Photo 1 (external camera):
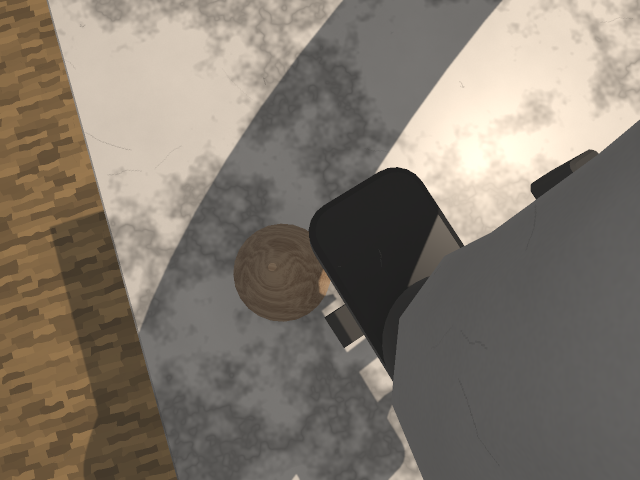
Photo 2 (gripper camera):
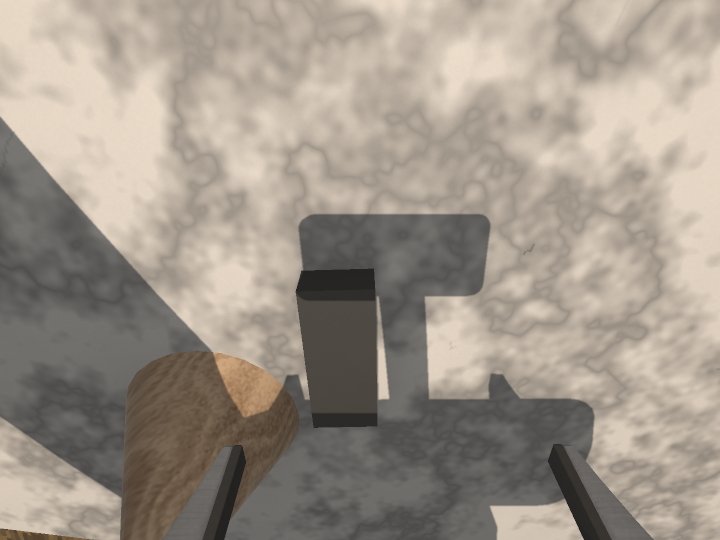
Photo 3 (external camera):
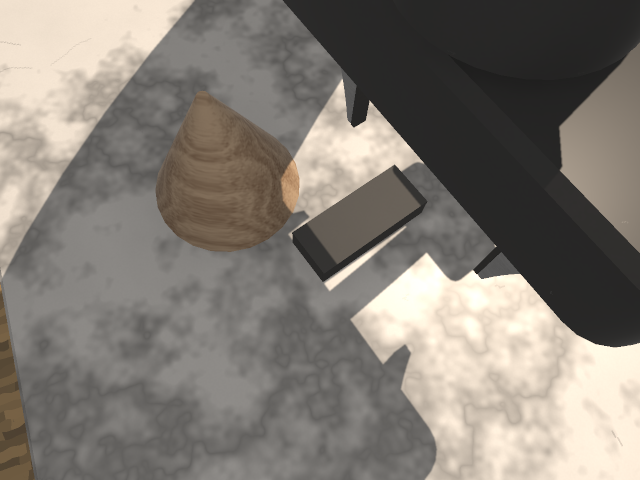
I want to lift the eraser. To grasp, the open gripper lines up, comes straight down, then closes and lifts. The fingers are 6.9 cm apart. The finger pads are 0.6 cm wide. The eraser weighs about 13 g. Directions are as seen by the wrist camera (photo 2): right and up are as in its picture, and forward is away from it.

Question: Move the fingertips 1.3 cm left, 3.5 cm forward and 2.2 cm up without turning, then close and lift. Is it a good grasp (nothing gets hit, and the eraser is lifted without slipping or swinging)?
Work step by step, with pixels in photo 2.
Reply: Open fingertips: [236, 331] and [454, 329]
Their height above the table: 0.9 cm
Way in: clear.
The fingers overlap it by 0.3 cm from their tips.
Width at the pads: 2.2 cm
Once gripped, the pads press on it head-on.
Weight: about 13 g
Center of mass: [341, 353], 1.2 cm horizontally from the middle of where it's gripped
The pads can hold that.
Answer: Yes

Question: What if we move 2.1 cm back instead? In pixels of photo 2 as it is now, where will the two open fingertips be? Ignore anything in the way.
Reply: [209, 508] and [607, 507]

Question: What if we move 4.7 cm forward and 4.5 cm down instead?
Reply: [284, 517] and [483, 517]

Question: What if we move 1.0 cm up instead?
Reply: [244, 410] and [549, 409]

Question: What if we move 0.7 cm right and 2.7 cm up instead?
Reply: [277, 335] and [582, 334]
